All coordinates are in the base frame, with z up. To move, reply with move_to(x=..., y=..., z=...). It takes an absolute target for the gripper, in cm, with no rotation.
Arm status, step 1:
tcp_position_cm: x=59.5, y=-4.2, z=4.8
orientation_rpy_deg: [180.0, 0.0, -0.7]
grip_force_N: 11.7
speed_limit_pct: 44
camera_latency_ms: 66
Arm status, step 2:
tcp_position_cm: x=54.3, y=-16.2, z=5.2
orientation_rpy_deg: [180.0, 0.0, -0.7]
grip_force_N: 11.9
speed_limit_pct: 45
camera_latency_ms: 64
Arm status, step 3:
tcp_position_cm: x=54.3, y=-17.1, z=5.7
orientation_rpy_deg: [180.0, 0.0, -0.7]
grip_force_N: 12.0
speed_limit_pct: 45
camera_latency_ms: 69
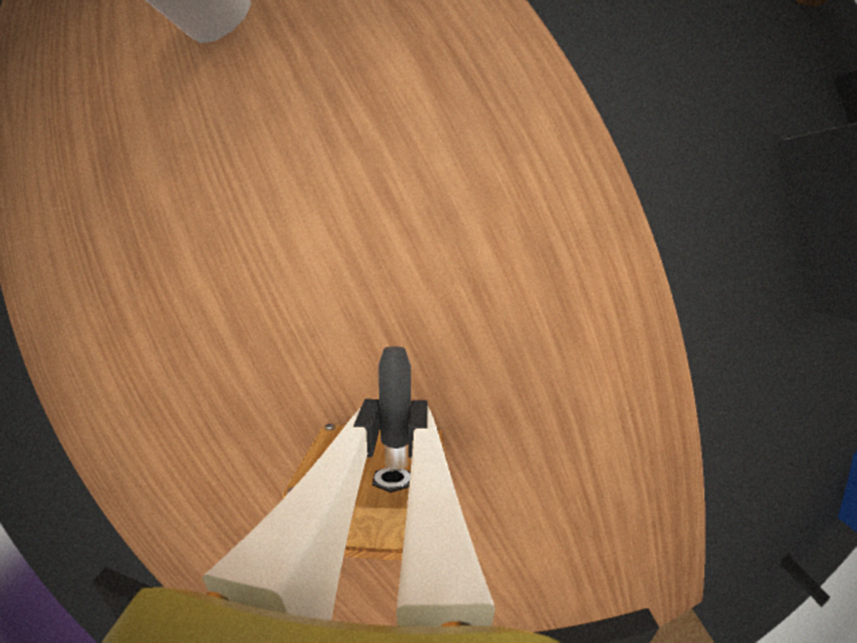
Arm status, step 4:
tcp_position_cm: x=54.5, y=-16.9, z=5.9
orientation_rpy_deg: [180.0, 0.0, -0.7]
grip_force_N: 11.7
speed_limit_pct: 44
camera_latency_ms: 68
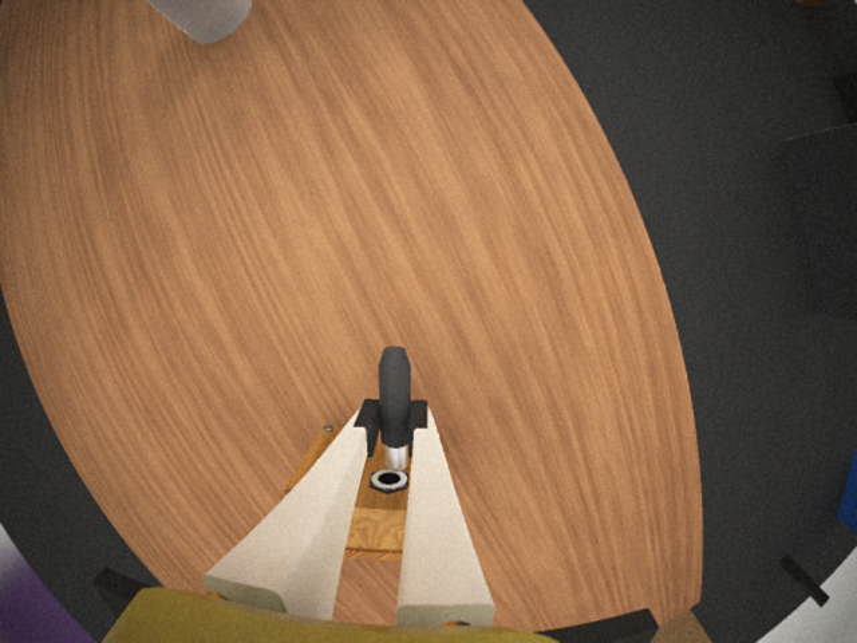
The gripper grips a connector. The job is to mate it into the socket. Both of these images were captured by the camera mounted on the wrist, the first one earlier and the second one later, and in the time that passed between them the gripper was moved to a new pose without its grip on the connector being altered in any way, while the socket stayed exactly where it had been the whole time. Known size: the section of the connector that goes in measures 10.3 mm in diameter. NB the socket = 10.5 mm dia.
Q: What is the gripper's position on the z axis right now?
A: 5.9
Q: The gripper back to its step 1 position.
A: move_to(x=59.5, y=-4.2, z=4.8)
